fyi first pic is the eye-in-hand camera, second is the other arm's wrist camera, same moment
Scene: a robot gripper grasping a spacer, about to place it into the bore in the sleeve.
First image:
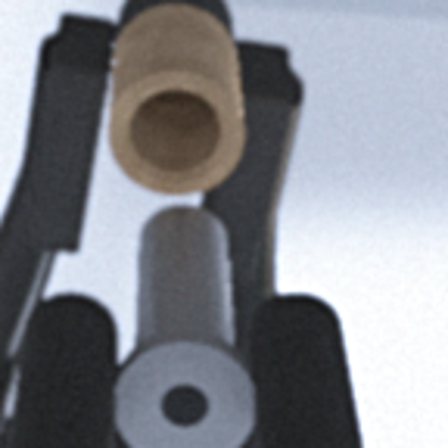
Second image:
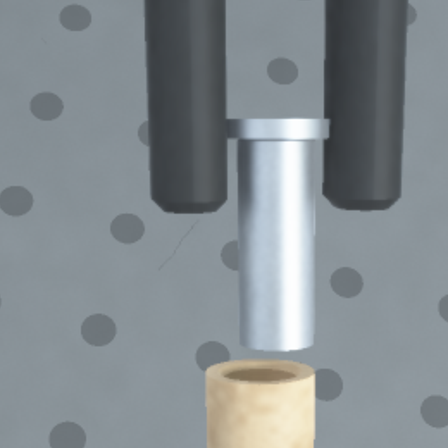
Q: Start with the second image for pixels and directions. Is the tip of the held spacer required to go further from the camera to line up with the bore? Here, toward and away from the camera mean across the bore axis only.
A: Yes
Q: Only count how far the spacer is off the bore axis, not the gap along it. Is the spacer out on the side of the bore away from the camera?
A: No
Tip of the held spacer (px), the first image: (182, 243)
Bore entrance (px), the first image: (175, 134)
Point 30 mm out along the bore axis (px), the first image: (177, 309)
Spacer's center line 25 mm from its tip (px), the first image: (184, 405)
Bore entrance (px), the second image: (260, 371)
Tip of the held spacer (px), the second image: (276, 342)
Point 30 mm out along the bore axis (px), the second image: (259, 123)
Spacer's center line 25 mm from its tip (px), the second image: (276, 119)
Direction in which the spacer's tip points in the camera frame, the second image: [0.00, 0.96, 0.28]
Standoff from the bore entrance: 5 mm
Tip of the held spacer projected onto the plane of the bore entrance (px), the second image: (276, 388)
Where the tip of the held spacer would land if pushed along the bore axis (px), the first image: (181, 214)
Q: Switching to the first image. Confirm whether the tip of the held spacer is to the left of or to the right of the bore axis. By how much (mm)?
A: Right, 1 mm
